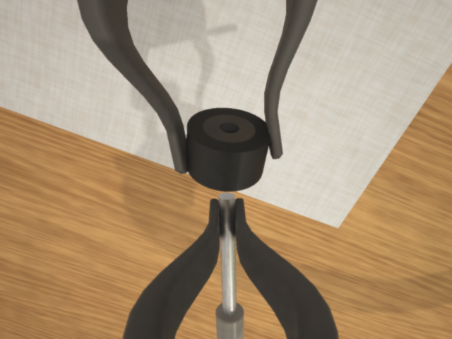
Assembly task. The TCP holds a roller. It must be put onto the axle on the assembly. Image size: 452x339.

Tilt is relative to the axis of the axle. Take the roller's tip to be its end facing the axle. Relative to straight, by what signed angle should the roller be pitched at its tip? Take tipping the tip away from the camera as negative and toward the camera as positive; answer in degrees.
+19°

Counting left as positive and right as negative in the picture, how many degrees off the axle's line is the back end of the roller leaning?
-7°

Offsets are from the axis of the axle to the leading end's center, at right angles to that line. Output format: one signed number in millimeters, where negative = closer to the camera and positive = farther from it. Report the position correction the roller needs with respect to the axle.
-2.3

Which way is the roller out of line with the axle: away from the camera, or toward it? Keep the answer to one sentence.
It is out of line away from the camera.
